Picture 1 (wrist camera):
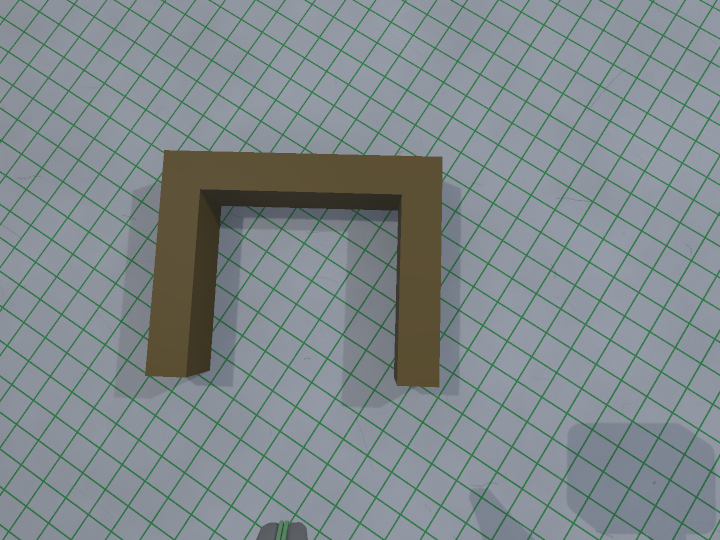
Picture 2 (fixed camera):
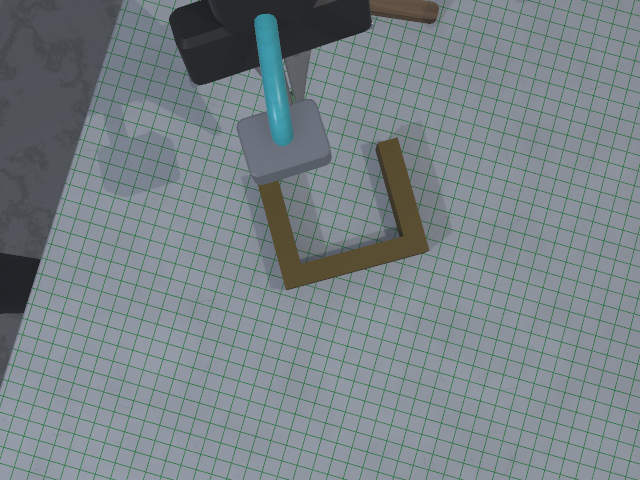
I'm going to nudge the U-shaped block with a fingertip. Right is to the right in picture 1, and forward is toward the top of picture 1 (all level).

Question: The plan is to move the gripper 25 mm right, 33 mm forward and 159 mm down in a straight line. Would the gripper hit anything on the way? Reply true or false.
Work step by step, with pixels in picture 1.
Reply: Path of the gripper's tip: (285, 531) to (386, 338)
Height above the table: 156 mm to -4 mm
After 141 mm, a finger hits the U-shaped block at (397, 370).
Answer: true
